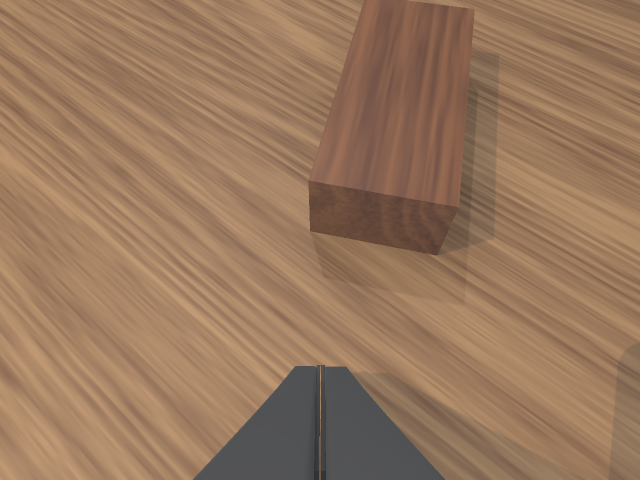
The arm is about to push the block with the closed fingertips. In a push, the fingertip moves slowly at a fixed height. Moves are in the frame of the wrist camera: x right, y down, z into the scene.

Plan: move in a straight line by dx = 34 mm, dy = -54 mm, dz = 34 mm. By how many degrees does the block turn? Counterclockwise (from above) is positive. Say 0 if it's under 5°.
12

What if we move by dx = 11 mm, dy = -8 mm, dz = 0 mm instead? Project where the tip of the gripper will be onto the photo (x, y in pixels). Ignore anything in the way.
(365, 350)

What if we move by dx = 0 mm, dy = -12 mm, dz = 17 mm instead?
(321, 321)
